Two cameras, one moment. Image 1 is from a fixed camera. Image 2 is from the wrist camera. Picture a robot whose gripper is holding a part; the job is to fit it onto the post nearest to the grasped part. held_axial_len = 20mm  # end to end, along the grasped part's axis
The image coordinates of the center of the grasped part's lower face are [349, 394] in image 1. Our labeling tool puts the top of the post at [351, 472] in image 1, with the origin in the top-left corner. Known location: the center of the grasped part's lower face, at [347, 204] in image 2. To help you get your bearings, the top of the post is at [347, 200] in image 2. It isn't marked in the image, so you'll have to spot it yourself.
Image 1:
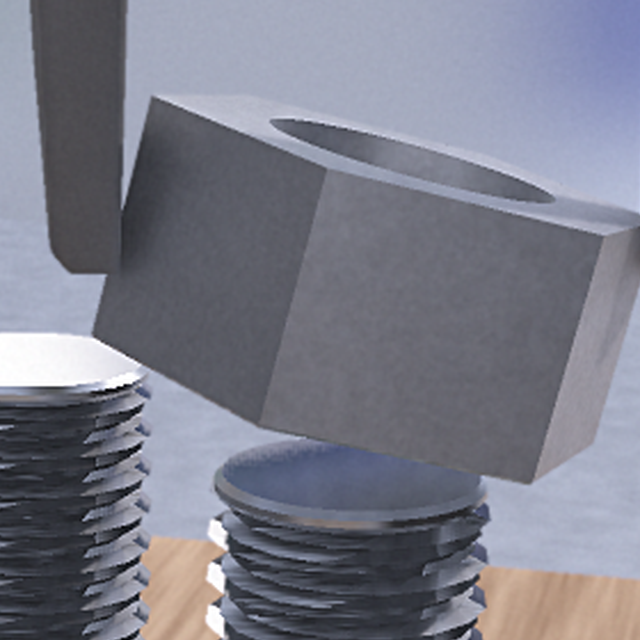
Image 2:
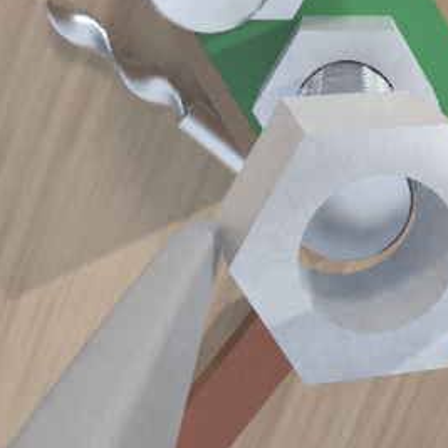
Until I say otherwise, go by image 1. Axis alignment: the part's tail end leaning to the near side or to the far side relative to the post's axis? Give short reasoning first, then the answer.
If it were straight, the part would be seen about 75° from end-on
It's seen about 78° from end-on
Its tail end leans 78 - 75 = 3° to the far side, so its leading end points to the near side
=> far side
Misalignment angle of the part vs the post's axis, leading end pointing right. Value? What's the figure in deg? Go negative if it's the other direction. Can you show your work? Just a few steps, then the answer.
Leading end at [349, 394]
20 mm back along its center line: [411, 164]
If it were straight, that would be at [357, 157]
The difference has a component of 54.7 px right
At about 12.18 px/mm, that's 54.7 / 12.18 = 4.5 mm
Its tail end leans asin(4.5 / 20) = 13° that way, so its leading end points left
=> -13
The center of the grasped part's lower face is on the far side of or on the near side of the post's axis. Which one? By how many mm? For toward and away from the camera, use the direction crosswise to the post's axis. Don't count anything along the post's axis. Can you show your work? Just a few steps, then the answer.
Image 1: leading end at [349, 394], post at [351, 472]
Image 2: leading end at [347, 204], post at [347, 200]
Let g be the gap along the axis, d the offset away from image 1's camera, and s the offset to the right in image 1
s ≈ -0.5 mm
In image 1 it looks 6.6 mm out along the axis: 0.96 g + 0.28 d = 6.6
In image 2 it looks 0.6 mm out along the axis: 0.36 g - 0.91 d + 0.2 s = 0.6
Solving: g = 6.4 mm, d = 1.7 mm
=> 1.7 mm to the far side
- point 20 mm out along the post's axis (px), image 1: [360, 238]
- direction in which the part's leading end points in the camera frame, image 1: [-0.27, 0.95, 0.19]
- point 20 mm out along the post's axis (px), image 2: [348, 248]
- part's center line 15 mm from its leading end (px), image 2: [370, 240]
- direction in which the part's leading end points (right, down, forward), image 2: [-0.23, -0.16, 0.96]
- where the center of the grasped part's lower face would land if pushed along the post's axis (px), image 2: [347, 191]
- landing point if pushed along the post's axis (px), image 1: [346, 466]
